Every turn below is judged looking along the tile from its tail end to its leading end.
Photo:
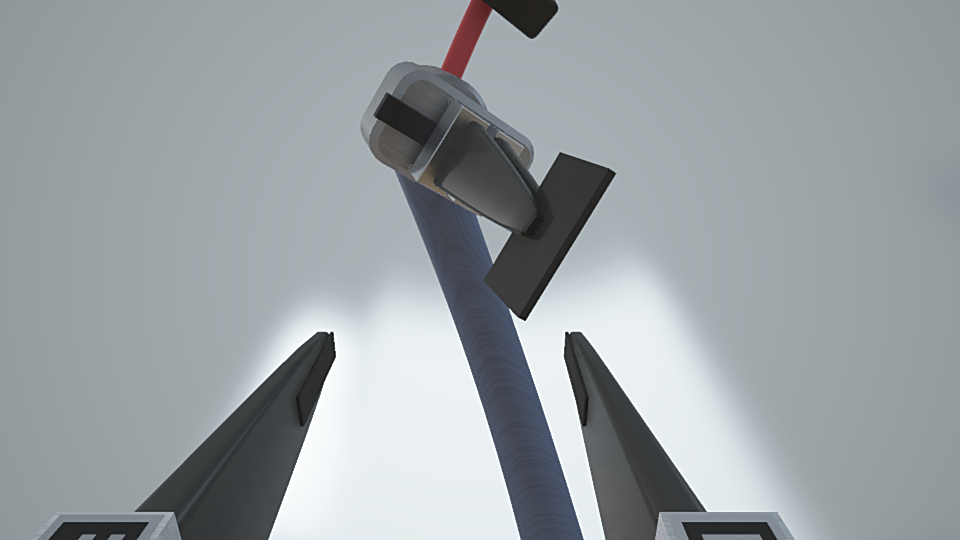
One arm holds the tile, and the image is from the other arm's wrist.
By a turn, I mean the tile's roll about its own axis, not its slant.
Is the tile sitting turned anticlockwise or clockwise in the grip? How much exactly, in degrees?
0 deg
